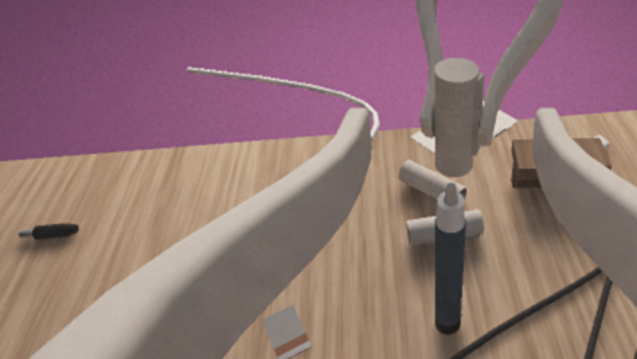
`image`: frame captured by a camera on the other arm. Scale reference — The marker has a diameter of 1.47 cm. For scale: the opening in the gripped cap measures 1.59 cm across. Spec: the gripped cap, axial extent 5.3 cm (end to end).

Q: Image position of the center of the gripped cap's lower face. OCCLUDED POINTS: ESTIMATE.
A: [453, 164]
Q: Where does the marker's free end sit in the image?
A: [451, 185]
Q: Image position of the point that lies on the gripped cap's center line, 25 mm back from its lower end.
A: [455, 123]
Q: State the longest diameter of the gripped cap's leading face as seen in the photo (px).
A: 38
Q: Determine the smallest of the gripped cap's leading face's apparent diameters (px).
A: 26
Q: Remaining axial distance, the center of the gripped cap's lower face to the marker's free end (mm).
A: 10 mm
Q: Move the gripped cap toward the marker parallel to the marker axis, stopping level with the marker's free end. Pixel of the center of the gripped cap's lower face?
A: [453, 180]
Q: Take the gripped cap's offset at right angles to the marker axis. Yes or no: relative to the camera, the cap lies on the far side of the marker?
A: Yes
